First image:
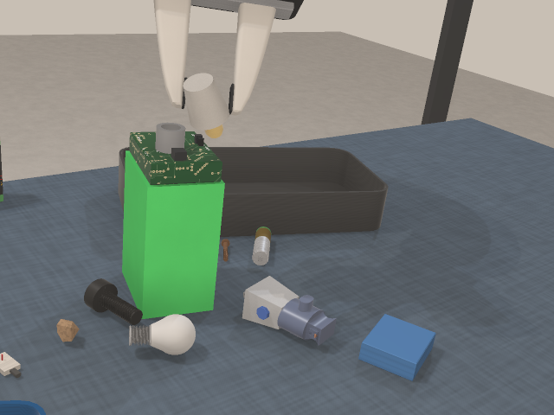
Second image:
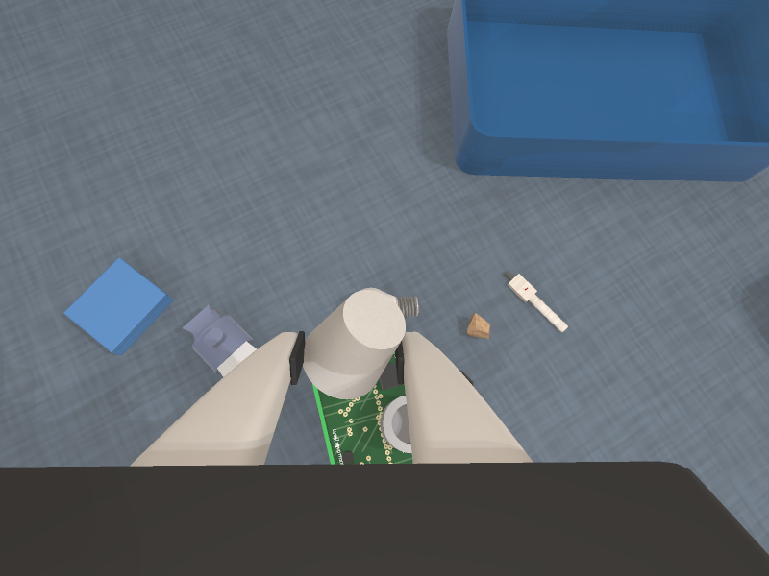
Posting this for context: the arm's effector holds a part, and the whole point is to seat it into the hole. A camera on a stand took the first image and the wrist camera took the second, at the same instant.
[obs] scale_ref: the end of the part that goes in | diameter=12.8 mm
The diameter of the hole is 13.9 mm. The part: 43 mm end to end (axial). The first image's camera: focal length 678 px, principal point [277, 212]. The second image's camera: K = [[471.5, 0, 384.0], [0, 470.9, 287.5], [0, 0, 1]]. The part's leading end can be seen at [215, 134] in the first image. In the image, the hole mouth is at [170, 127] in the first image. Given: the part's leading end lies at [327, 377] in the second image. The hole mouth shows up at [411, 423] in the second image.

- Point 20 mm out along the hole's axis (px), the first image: [172, 99]
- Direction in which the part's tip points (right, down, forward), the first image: [0.20, 0.69, 0.70]
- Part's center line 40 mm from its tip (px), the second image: [370, 324]
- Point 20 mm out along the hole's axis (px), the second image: [418, 423]
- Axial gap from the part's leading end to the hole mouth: 2.3 mm
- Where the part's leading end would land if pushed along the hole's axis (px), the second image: [327, 378]
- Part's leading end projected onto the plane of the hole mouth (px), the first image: [215, 137]
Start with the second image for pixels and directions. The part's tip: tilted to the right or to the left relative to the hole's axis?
Left
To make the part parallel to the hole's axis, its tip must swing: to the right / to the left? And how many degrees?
Right, 20 degrees
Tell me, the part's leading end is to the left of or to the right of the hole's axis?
Left
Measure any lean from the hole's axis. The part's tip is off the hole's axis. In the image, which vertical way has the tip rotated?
Down
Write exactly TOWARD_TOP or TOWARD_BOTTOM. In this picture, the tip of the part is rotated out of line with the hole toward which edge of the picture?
TOWARD_BOTTOM
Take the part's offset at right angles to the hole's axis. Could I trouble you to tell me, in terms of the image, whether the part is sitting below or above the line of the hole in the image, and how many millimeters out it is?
Above, 15.8 mm
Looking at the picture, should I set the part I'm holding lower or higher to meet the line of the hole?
lower
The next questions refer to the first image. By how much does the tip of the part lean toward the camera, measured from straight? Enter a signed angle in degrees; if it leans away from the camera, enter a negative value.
-20°
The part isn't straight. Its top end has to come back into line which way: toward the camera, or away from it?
away
